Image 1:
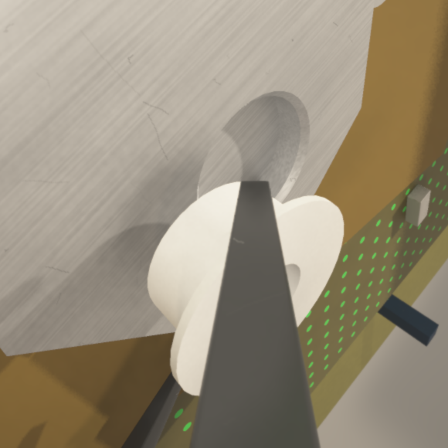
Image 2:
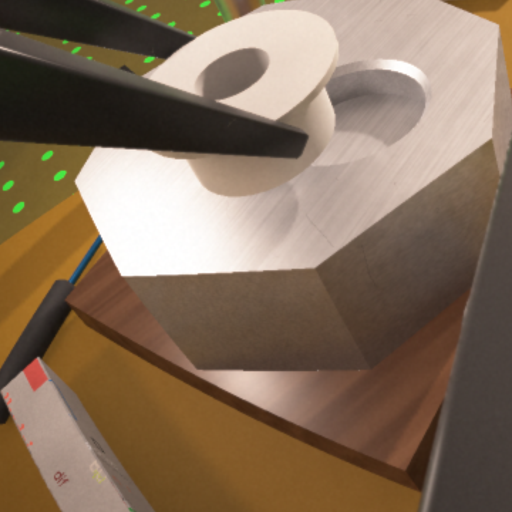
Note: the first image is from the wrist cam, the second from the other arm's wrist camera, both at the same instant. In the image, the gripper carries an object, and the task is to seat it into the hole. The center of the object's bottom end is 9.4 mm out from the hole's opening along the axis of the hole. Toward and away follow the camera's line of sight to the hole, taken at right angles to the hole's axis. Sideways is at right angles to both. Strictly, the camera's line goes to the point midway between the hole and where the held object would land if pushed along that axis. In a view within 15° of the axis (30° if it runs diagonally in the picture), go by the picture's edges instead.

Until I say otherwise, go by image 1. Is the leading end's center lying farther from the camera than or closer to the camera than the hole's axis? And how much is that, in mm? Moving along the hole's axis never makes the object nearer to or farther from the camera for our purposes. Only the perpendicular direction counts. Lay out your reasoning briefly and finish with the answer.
Image 1: leading end at (213, 248), hole at (259, 167)
Image 2: leading end at (262, 139), hole at (349, 107)
Let g be the gap along the axis, d the offset away from image 1's camera, and s the offset downward in image 1
s ≈ 23.9 mm
In image 1 it looks 0.4 mm out along the axis: 0.83 g + 0.55 d - 0.07 s = 0.4
In image 2 it looks 0.1 mm out along the axis: 0.83 g - 0.31 d - 0.46 s = 0.1
Solving: g = 9.4 mm, d = -10.5 mm
=> closer, 10.5 mm

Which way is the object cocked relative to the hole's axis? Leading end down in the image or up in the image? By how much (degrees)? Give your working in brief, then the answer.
Leading end at (213, 248)
10 mm back along its center line: (241, 273)
If it were straight, that would be at (242, 271)
The difference has a component of 1.9 px down in the image
At about 4.43 px/mm, that's 1.9 / 4.43 = 0.4 mm
Its rear end leans asin(0.4 / 10) = 2° that way, so its leading end points up in the image
=> up, 2°

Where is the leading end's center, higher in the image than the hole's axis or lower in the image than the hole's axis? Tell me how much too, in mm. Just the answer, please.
lower, 23.9 mm
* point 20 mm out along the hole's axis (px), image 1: (315, 200)
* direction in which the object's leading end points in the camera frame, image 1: [-0.69, -0.46, 0.56]
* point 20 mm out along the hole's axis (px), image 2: (327, 43)
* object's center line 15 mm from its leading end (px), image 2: (239, 90)
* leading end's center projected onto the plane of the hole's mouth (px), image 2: (276, 168)
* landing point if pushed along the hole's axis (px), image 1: (189, 229)

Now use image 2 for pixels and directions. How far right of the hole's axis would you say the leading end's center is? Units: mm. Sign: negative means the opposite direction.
-23.1

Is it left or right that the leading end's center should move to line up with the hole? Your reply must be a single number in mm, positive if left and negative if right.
-23.1
